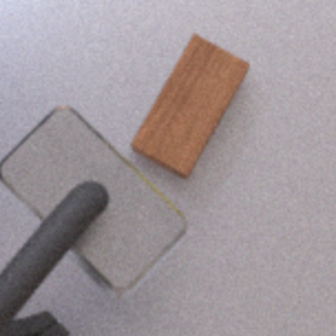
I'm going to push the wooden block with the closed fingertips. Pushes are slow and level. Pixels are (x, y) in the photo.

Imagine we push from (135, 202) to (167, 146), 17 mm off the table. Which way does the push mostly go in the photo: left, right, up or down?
up

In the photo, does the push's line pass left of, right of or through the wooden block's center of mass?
Through it

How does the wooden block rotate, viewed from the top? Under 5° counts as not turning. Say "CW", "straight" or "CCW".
straight
